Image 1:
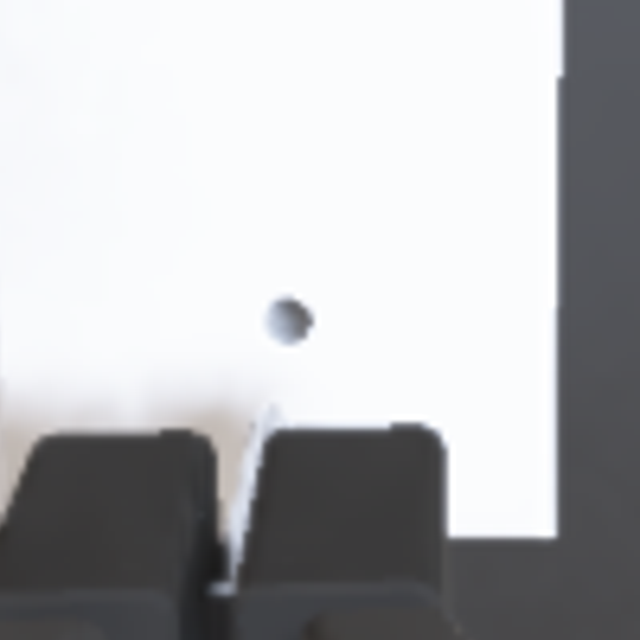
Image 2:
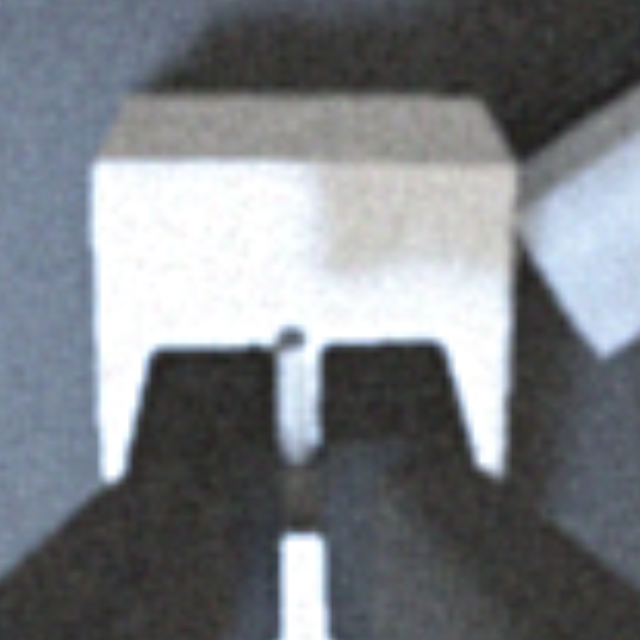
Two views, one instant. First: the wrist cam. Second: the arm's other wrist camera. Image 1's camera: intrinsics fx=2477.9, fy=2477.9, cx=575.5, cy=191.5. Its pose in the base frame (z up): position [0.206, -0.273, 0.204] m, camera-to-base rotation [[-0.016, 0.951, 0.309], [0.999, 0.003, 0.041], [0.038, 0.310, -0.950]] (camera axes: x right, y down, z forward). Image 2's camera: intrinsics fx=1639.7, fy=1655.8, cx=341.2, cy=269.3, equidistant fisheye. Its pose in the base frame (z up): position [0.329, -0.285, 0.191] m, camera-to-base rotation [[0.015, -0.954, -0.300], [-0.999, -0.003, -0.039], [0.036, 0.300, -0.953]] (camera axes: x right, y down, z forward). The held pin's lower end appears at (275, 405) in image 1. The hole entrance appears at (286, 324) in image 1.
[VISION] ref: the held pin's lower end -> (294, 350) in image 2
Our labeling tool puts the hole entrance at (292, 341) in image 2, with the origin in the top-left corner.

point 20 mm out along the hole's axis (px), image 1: (263, 434)
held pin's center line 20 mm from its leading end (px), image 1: (248, 531)
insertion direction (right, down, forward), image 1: [-0.04, -0.31, 0.95]
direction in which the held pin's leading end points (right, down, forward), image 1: [-0.03, -0.31, 0.95]
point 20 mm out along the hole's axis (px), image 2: (294, 417)
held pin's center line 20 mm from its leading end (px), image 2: (298, 433)
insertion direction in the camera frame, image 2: [-0.04, -0.30, 0.95]
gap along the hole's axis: 9.3 mm
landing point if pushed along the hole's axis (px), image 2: (293, 318)
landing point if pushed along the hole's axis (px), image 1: (285, 355)
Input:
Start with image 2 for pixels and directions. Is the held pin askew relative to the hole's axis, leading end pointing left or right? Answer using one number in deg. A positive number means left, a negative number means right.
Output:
0
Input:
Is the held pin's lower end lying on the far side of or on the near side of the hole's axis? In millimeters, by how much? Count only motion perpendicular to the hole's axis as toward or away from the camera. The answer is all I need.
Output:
2.4 mm to the near side
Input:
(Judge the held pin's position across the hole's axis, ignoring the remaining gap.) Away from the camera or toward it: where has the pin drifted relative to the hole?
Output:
Toward it
